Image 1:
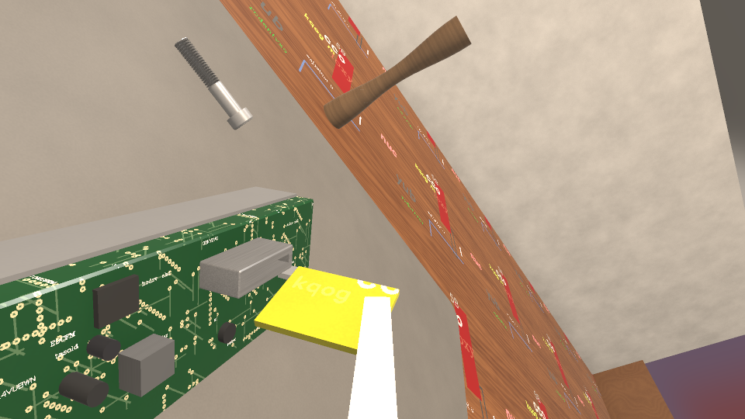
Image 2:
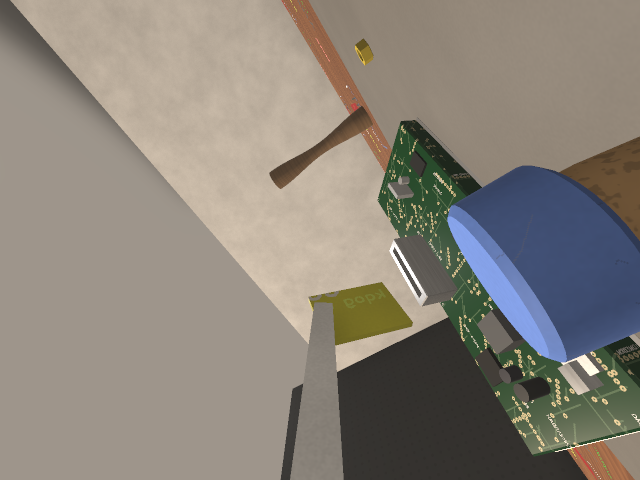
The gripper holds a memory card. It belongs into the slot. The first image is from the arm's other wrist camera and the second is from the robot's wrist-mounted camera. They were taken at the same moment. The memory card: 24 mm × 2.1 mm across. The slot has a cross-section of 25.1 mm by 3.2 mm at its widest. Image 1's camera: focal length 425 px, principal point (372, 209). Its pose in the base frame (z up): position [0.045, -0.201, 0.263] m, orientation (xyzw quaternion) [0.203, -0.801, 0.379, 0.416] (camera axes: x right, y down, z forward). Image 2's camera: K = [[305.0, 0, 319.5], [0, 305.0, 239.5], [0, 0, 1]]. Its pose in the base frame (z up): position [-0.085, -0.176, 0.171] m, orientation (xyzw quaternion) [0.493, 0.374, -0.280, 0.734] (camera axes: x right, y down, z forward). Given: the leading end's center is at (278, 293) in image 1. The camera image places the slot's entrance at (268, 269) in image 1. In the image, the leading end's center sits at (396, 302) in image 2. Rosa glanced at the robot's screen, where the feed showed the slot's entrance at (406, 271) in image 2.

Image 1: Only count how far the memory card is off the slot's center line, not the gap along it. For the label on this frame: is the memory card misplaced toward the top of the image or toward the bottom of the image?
Bottom
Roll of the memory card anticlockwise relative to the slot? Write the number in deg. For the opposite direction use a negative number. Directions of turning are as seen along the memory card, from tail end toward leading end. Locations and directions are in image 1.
18
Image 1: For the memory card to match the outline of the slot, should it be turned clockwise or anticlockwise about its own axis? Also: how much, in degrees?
Clockwise, 18°
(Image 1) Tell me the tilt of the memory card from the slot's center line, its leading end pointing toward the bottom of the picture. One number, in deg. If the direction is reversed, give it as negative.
0
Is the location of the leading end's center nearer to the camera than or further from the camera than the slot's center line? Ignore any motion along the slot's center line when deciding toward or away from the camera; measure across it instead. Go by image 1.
Nearer
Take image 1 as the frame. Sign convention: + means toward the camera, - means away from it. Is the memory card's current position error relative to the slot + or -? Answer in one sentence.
The error is +.
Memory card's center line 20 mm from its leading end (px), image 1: (343, 310)
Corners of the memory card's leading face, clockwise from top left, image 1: (298, 265), (298, 271), (254, 326), (253, 320)
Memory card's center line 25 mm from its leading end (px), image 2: (335, 315)
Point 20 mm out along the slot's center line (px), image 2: (362, 279)
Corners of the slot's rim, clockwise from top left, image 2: (394, 246), (421, 293), (419, 298), (392, 251)
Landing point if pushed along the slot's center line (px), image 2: (421, 296)
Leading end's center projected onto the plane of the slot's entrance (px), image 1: (243, 284)
